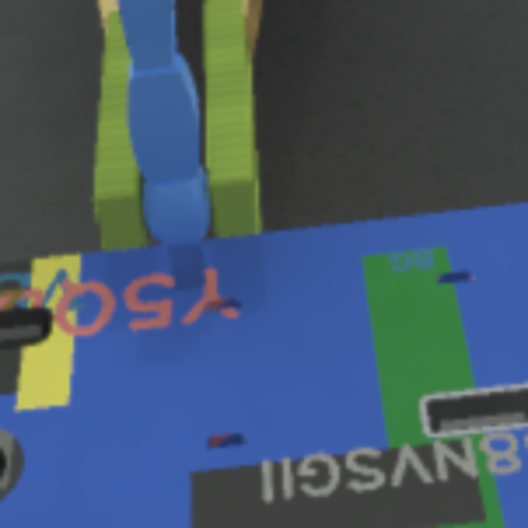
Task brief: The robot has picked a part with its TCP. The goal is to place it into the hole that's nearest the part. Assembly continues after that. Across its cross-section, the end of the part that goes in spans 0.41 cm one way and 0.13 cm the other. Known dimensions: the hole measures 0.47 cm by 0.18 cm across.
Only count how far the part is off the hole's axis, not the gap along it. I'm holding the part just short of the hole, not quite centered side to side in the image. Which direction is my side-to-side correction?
Rightward.
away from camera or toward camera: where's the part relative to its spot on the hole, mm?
away from camera, 4.2 mm
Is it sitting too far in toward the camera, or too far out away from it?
Too far out away from it
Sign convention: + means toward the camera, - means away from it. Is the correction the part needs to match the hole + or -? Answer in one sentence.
The correction is +.
